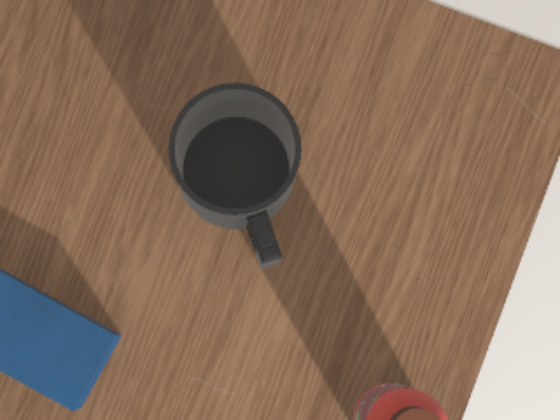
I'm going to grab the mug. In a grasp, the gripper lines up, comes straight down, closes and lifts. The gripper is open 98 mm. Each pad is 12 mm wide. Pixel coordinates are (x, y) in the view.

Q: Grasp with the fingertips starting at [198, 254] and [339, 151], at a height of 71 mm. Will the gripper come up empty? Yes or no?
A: No
